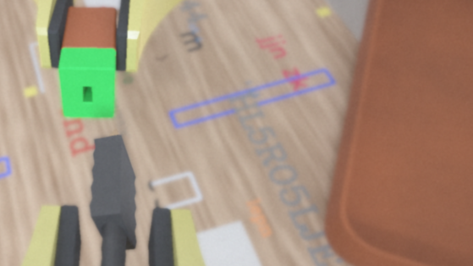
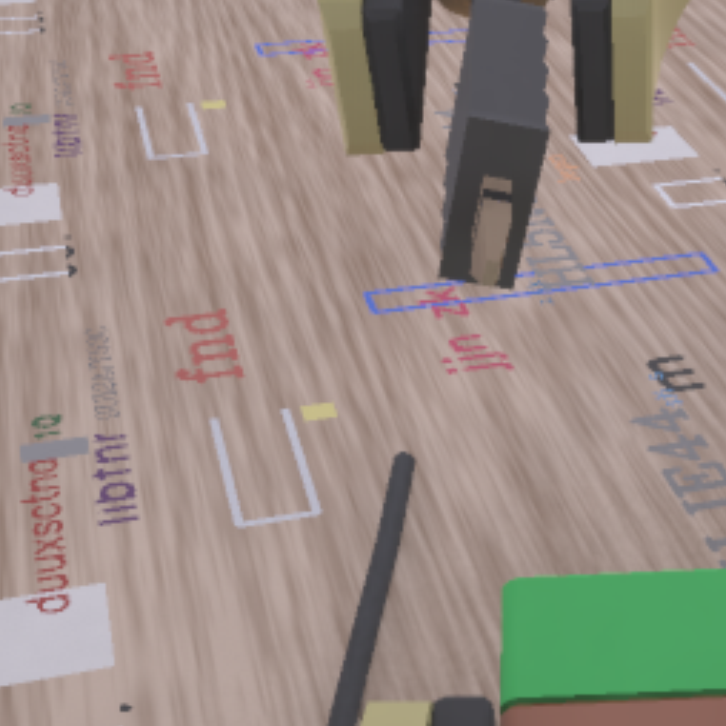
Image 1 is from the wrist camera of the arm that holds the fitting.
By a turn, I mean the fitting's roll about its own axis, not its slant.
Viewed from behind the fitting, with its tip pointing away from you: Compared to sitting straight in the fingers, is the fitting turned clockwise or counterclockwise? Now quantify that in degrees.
15 deg counterclockwise

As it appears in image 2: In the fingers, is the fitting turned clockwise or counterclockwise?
Clockwise

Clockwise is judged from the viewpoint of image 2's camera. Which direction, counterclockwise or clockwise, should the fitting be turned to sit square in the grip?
Counterclockwise
